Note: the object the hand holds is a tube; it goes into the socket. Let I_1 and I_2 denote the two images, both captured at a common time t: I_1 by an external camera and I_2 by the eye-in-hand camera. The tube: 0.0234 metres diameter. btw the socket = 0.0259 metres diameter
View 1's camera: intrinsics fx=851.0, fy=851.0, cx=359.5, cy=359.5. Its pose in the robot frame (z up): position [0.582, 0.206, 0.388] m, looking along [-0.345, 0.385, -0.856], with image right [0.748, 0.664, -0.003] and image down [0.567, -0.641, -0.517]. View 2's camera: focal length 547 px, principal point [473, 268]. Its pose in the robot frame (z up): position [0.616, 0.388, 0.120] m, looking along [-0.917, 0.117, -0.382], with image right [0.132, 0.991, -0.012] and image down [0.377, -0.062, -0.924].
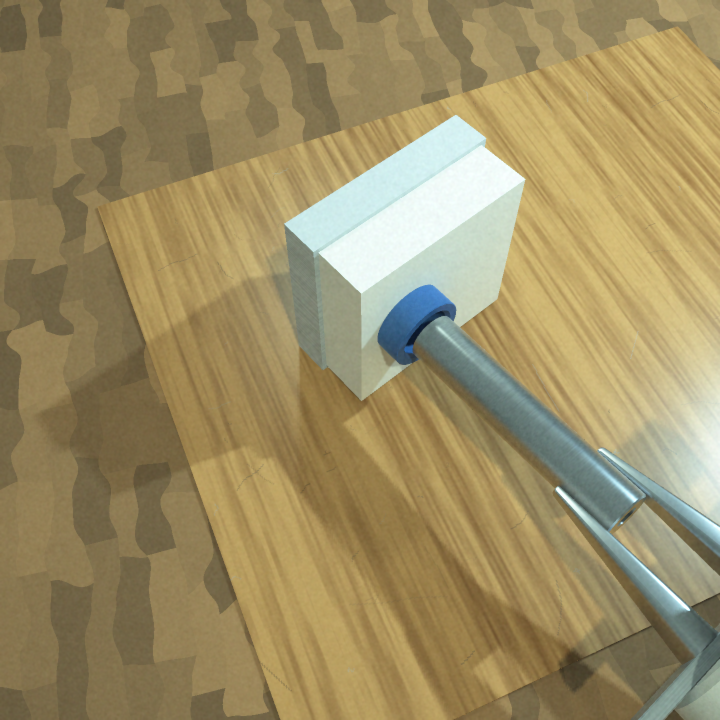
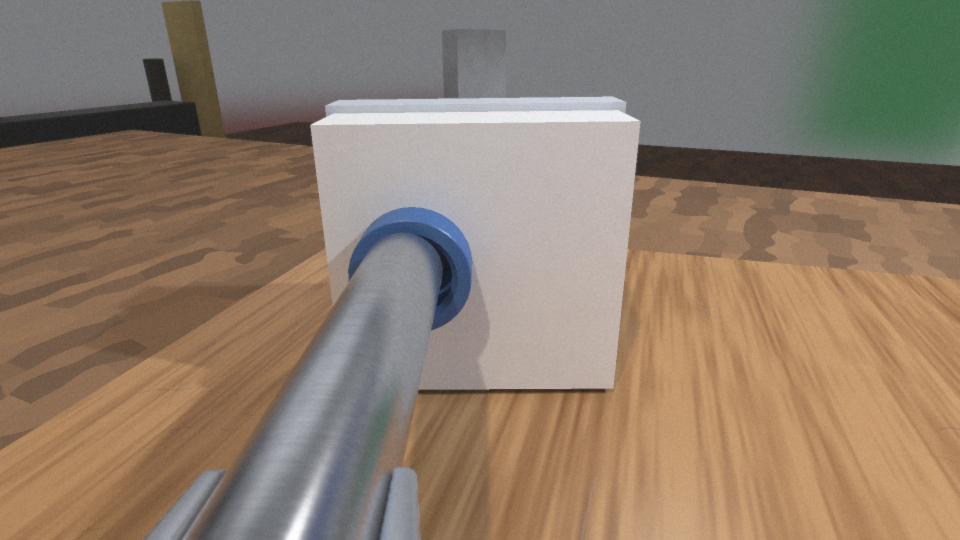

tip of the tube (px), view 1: [431, 335]
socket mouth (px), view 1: [427, 334]
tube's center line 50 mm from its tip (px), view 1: [508, 407]
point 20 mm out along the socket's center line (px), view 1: [456, 362]
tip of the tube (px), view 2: [403, 270]
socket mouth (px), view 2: [409, 279]
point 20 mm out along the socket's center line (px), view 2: [401, 308]
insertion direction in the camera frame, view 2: [0.01, -0.38, 0.92]
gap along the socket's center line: 3.7 mm
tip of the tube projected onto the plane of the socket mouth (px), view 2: [405, 265]
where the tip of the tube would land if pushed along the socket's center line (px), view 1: [426, 330]
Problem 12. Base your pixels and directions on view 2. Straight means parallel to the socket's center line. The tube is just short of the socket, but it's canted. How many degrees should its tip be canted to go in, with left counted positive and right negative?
+2°
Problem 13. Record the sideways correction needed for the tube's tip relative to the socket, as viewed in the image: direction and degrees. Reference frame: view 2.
Left, 2°
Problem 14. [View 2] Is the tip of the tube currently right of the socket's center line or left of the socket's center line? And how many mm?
left, 2.6 mm
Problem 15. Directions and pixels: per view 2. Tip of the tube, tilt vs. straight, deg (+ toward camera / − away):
-2°
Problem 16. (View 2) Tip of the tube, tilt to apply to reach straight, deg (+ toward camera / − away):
2°
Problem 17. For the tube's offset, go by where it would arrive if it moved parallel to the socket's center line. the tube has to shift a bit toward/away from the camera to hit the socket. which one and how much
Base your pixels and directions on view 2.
away, 3.9 mm
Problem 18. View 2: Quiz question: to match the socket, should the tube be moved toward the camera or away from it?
Away from it
